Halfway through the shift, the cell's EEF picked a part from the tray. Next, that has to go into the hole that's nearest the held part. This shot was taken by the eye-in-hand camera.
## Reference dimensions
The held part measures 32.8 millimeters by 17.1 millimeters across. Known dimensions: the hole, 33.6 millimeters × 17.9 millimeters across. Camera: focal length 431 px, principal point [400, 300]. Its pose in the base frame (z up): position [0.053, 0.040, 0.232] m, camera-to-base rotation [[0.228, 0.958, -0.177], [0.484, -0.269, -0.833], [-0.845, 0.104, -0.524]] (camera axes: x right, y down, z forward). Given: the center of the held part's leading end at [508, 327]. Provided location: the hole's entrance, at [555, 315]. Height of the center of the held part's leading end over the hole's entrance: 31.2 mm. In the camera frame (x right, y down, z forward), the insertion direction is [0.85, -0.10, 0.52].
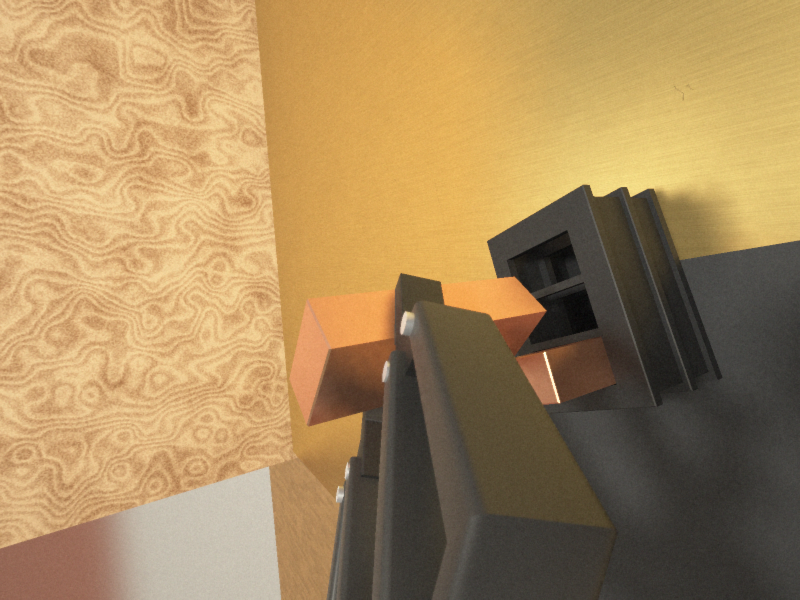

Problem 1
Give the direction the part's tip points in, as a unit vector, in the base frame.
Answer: [0.00, 0.00, -1.00]
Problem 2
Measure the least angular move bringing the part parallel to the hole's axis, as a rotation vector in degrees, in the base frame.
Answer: [0, 0, 0]
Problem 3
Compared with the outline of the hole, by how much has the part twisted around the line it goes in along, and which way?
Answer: Anticlockwise, 31.5°.
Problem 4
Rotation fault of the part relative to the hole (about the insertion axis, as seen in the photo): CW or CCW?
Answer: CCW
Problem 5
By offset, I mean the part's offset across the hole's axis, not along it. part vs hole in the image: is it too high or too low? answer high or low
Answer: low
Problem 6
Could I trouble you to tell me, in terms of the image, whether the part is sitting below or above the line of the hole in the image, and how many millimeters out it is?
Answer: Below, 1 mm
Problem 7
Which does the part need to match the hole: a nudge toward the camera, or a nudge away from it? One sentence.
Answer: It needs a nudge away from the camera.
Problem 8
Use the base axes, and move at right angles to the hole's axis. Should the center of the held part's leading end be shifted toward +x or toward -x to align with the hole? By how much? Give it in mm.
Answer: 1 mm -x
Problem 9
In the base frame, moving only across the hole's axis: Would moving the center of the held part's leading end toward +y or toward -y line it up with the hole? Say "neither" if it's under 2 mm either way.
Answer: -y
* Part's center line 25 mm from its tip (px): [454, 337]
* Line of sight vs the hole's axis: 39.1°
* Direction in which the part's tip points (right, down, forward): [0.85, -0.10, 0.52]
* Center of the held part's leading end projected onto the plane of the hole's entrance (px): [565, 316]
